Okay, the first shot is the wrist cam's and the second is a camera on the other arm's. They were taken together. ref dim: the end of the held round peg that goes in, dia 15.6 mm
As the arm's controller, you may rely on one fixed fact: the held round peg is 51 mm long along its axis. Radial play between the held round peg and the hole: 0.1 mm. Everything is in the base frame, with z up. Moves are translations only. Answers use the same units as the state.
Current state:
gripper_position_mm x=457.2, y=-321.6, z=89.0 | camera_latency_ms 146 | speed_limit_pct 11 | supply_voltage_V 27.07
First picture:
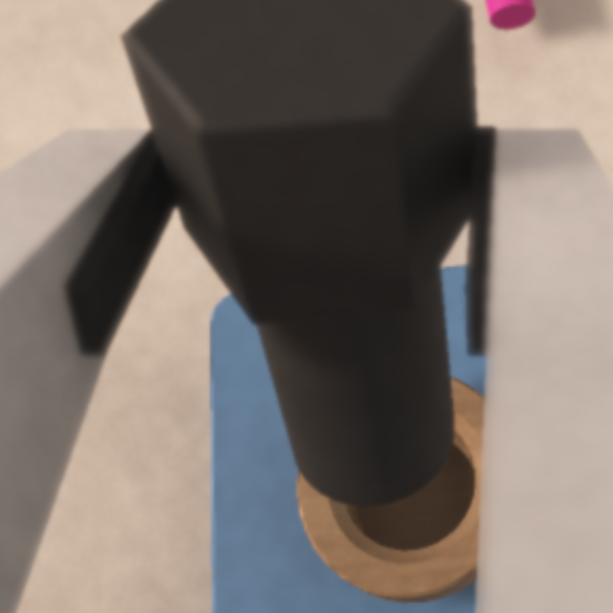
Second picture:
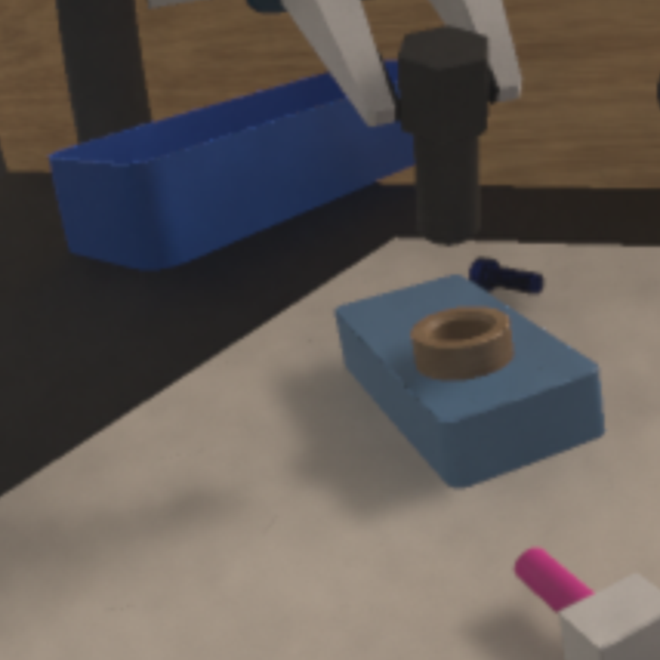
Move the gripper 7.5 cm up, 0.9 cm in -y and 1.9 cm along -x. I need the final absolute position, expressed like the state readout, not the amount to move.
x=438.2, y=-330.6, z=164.0
